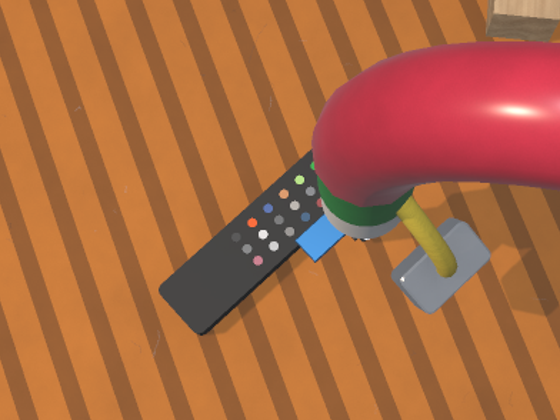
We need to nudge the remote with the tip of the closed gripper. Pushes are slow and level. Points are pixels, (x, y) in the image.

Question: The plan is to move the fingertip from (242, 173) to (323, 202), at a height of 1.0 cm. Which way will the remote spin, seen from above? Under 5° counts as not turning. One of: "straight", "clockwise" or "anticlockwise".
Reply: clockwise
